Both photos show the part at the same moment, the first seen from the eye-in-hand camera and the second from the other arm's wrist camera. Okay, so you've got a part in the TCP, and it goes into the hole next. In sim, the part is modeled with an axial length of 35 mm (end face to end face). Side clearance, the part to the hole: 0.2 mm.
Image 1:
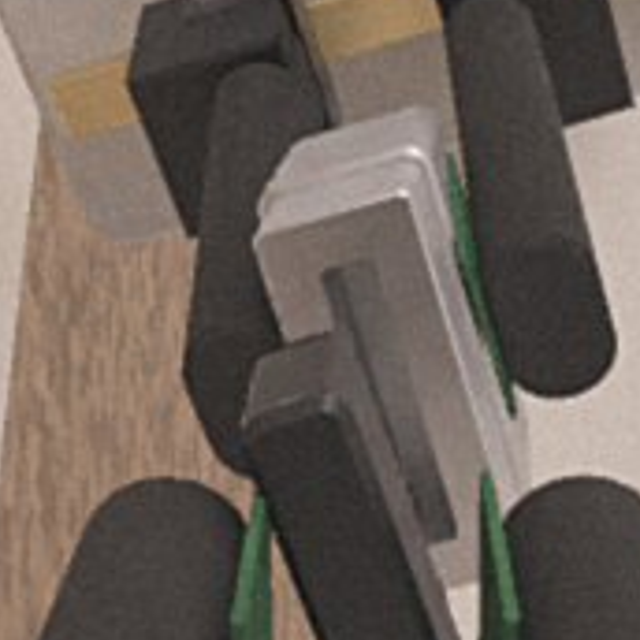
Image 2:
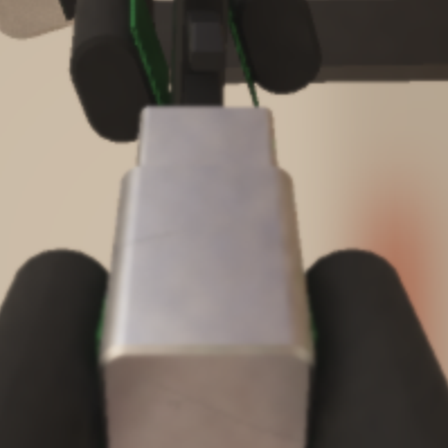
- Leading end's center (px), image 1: (371, 475)
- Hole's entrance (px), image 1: (391, 407)
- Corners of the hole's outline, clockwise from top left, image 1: (317, 271), (373, 255), (461, 537), (408, 552)
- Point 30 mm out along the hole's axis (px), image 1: (374, 503)
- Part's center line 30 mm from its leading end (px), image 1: (370, 602)
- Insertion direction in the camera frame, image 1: [0.04, -0.32, 0.95]
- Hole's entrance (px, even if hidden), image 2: (206, 246)
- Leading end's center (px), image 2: (205, 135)
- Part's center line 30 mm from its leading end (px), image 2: (196, 58)
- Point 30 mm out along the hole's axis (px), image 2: (206, 142)
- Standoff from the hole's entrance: 28.5 mm
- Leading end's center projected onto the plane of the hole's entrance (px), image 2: (205, 233)
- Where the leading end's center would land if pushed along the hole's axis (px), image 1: (387, 388)
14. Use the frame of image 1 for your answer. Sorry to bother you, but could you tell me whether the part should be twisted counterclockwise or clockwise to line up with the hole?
Clockwise
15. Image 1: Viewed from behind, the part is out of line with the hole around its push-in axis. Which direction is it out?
Counterclockwise
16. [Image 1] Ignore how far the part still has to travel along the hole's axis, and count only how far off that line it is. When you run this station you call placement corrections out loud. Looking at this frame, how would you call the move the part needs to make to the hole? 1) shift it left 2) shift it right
2
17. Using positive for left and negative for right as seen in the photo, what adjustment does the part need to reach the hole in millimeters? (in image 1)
-0.7 mm
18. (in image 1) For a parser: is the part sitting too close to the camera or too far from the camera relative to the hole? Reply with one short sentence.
It is too close to the camera.
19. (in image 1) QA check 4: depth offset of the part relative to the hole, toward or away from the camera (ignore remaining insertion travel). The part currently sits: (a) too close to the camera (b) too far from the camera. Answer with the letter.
a
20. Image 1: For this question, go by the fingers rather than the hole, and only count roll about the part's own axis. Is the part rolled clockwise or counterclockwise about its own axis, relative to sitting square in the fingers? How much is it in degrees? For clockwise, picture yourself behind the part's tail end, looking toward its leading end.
Counterclockwise, 19.3°
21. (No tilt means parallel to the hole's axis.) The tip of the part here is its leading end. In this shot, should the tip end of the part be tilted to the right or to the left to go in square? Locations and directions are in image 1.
It should be tilted to the right.
